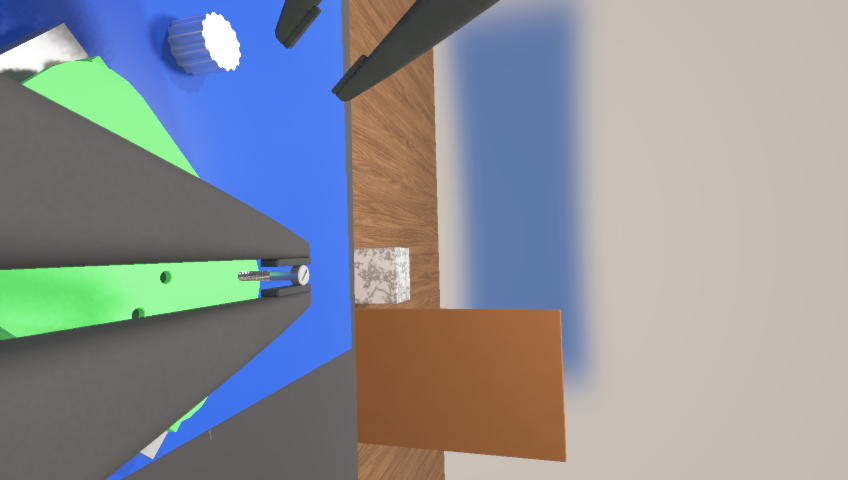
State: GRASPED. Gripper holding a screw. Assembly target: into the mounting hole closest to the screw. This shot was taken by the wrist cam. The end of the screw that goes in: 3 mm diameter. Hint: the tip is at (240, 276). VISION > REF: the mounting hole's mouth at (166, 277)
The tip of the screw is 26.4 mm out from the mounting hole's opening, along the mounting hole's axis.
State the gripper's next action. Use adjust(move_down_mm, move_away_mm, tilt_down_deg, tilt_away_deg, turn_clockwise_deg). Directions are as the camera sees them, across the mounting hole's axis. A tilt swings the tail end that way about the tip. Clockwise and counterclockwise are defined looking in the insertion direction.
adjust(0.0, -0.4, 0, 0, 0)

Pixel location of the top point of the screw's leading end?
(240, 271)

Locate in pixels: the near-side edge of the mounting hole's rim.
(160, 277)

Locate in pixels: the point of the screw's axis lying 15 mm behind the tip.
(286, 275)

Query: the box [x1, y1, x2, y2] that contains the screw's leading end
[237, 271, 244, 281]

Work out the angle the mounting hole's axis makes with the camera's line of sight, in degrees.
44°

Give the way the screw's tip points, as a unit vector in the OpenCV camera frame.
[-0.97, 0.04, 0.26]

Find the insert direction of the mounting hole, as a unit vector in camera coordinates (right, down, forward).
[-0.97, 0.04, 0.26]

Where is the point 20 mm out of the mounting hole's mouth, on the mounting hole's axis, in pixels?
(221, 276)

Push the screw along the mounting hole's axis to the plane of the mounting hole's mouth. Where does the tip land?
(167, 277)
